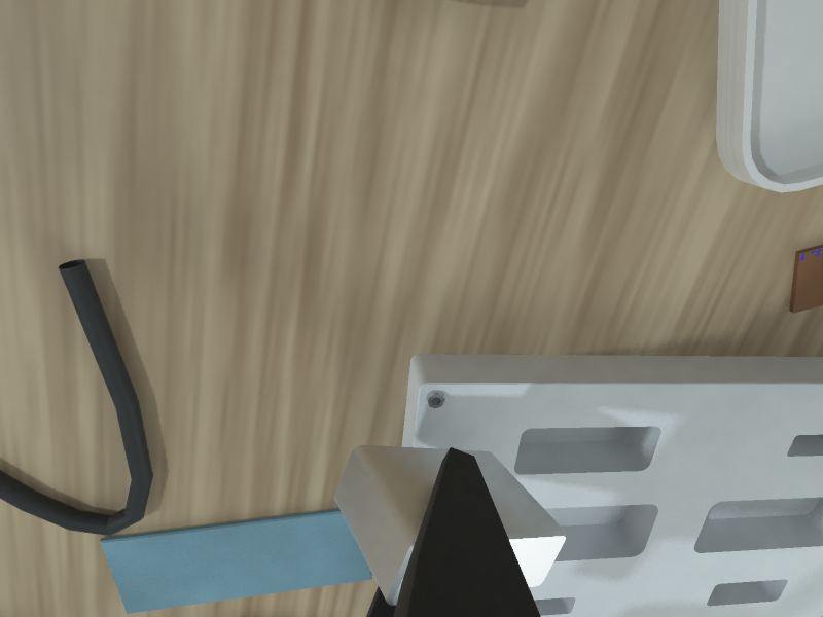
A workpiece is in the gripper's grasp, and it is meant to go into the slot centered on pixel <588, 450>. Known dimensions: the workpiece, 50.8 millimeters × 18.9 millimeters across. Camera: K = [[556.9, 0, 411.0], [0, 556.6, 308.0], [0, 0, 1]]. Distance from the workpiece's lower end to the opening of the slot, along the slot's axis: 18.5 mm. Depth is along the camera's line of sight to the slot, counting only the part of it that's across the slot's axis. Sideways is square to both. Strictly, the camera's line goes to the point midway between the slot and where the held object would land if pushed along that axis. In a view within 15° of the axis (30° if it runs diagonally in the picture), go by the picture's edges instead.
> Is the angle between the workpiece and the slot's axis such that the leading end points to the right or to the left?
left
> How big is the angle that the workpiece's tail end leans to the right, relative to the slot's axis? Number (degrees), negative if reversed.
16.8
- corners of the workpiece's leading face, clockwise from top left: (355,445), (489,452), (469,496), (334,497)
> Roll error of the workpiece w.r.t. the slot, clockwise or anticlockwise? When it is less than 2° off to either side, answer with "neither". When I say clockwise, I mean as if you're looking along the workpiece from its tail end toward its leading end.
clockwise
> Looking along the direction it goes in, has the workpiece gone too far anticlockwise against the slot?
No
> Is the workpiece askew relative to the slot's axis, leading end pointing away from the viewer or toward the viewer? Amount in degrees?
toward, 8.0°
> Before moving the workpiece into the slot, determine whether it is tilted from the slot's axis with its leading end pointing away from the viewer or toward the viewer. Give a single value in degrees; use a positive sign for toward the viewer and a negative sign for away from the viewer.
8.0
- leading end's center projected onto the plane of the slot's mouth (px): (408,434)
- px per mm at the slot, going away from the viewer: 2.1
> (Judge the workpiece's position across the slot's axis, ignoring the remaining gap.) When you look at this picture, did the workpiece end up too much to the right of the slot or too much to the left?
left
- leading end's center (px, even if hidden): (417,473)
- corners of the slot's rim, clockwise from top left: (522,428), (663,426), (648,470), (512,475)
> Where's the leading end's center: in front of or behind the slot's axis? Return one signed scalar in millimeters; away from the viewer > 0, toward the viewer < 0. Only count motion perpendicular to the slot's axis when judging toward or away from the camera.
-38.0
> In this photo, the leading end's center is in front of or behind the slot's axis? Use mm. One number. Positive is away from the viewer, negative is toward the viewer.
-38.0
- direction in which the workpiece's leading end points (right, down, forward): [-0.45, -0.39, 0.80]
